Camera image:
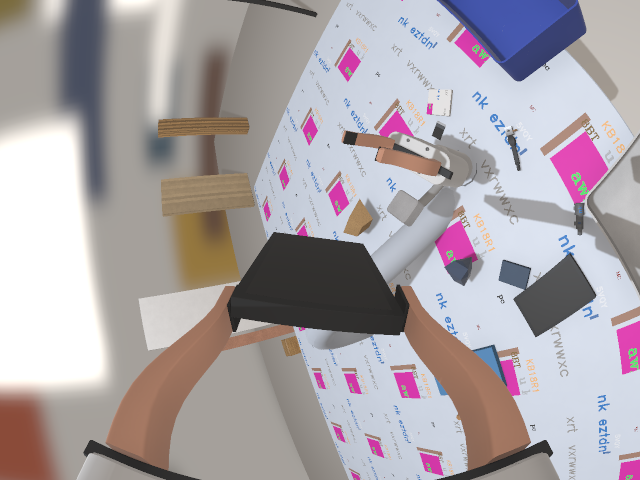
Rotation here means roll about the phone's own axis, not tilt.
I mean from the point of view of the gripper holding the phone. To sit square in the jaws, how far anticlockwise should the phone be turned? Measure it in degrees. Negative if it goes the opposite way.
8
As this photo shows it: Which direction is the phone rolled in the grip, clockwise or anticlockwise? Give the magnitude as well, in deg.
Clockwise, 8°
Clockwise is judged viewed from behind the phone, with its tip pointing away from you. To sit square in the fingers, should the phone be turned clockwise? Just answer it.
No
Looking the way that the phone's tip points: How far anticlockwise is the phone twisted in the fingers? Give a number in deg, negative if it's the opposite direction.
-8
